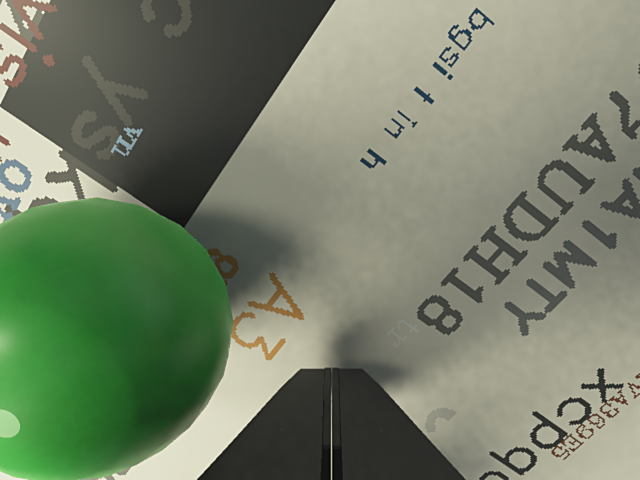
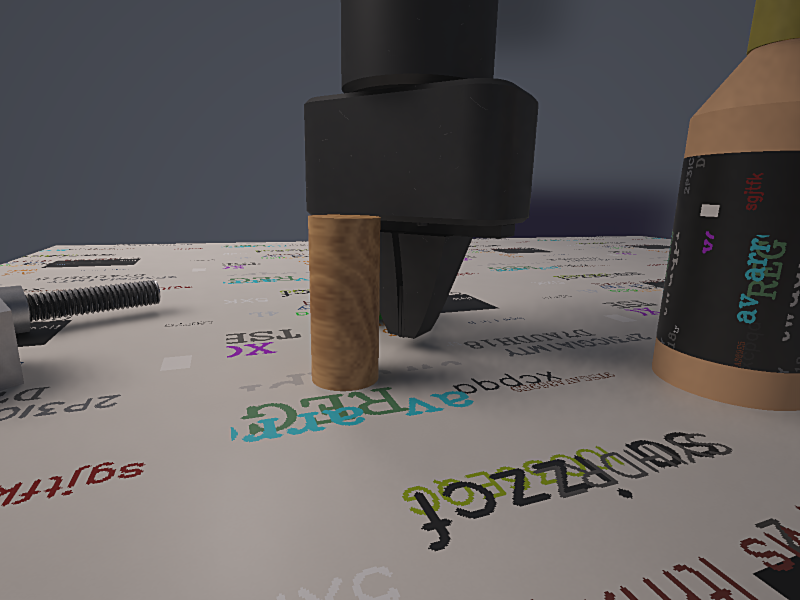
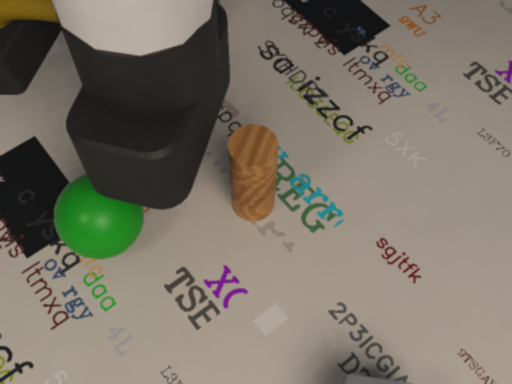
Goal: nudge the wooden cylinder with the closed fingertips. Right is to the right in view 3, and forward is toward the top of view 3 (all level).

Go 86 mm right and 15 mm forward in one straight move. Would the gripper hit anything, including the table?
Yes.
